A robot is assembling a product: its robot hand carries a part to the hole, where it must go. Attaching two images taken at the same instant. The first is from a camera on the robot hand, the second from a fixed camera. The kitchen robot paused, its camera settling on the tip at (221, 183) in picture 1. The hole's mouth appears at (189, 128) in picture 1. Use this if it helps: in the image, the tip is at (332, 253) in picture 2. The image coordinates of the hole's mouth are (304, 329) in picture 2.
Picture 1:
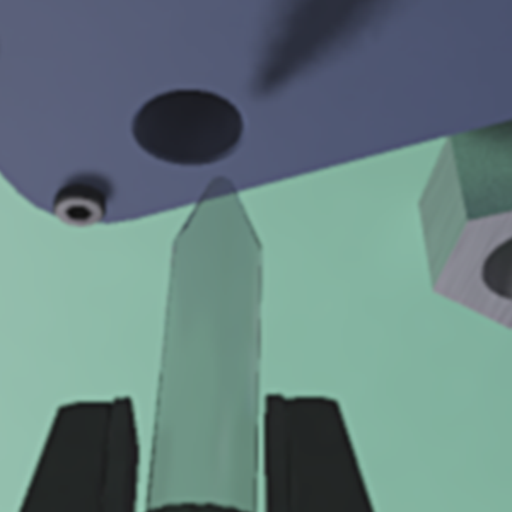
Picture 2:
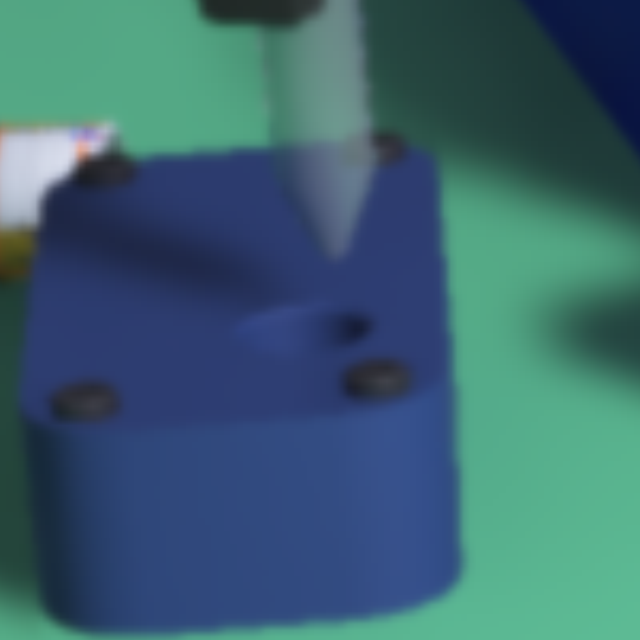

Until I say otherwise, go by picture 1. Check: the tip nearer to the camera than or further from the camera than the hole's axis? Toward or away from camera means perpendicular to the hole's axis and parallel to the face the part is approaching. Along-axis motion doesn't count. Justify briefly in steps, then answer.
Picture 1: tip at (221, 183), hole at (189, 128)
Picture 2: tip at (332, 253), hole at (304, 329)
Let g be the gap along the axis, d the offset away from picture 1's camera, and s the offset to the right in picture 1
s ≈ 3.3 mm
In picture 1 it looks 5.0 mm out along the axis: 0.76 g + 0.65 d - 0.01 s = 5.0
In picture 2 it looks 5.9 mm out along the axis: 0.94 g - 0.15 d + 0.29 s = 5.9
Solving: g = 5.5 mm, d = 1.3 mm
=> Further

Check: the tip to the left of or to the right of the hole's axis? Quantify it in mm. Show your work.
Tip at (221, 183), hole at (189, 128)
Gap along the axis ≈ 5.5 mm
Pushed straight in, it lands at (222, 138)
Its miss has a component of 32.7 px to the right
Scale that way ≈ 10.01 px/mm
Offset = 32.7 / 10.01 = 3.3 mm
=> Right, 3.3 mm

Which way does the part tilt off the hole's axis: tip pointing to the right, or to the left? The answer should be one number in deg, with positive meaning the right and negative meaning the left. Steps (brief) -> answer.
Tip at (221, 183)
20 mm back along its center line: (208, 386)
If it were straight, that would be at (217, 385)
The difference has a component of 8.7 px to the left
At about 12.38 px/mm, that's 8.7 / 12.38 = 0.7 mm
Its tail end leans asin(0.7 / 20) = 2° that way, so its tip points to the right
=> 2
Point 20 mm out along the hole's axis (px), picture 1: (180, 313)
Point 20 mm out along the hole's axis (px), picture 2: (283, 95)
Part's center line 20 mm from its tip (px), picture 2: (309, 21)
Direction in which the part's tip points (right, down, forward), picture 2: [0.08, 0.91, 0.42]
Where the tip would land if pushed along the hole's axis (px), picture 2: (337, 317)

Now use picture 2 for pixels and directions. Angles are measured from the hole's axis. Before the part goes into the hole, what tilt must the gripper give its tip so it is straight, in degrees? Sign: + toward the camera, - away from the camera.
+2°

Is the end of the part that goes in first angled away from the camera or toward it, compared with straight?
away

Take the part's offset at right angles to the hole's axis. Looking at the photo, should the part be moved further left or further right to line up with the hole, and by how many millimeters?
Further left, 2.8 mm

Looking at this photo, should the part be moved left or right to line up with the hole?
It should be moved left.
